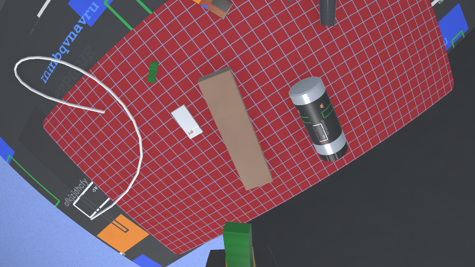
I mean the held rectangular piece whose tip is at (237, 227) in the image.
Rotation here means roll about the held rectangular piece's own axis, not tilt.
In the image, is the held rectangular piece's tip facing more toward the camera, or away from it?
Toward
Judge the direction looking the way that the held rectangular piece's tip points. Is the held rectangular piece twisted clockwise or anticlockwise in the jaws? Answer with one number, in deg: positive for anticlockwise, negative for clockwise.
15
